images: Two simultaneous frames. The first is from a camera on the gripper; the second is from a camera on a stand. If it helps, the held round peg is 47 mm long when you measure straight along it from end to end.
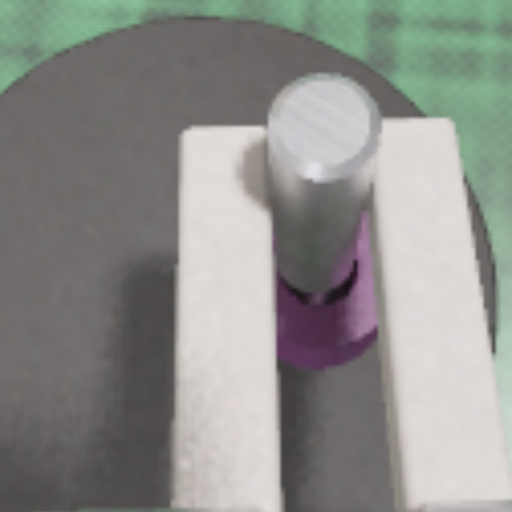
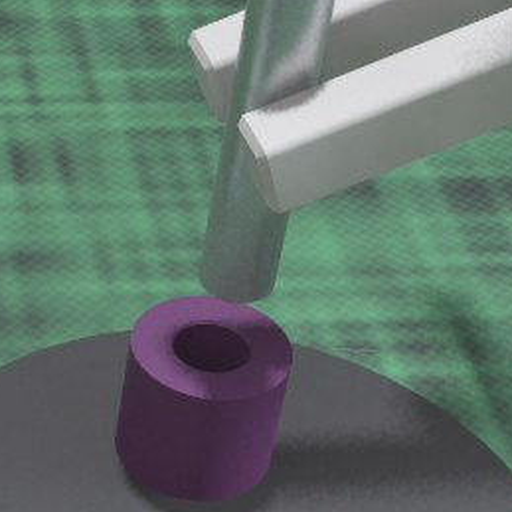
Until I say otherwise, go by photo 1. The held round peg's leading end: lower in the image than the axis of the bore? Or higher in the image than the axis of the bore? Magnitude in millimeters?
1 mm lower
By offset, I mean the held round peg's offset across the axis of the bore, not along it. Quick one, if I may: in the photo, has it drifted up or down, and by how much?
Down, 1 mm
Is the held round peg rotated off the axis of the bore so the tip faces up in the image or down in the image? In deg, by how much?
0.0 deg
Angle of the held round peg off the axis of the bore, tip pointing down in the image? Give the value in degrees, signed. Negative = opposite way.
0.0
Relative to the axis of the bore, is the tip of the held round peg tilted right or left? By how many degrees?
0.0 deg
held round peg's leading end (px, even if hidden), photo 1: x=314, y=255
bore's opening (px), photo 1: x=319, y=267
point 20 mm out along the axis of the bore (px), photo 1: x=323, y=226
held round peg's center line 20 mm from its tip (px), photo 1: x=317, y=210
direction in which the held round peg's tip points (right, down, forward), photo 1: [0.05, 0.30, 0.95]
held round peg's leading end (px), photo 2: x=235, y=284
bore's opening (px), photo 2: x=211, y=346
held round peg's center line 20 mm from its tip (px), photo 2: x=260, y=156
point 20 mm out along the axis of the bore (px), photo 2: x=234, y=225
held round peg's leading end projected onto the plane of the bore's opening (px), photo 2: x=222, y=349
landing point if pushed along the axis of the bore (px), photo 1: x=312, y=276
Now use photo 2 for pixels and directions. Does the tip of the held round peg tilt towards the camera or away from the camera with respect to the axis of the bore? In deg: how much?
0.0 deg
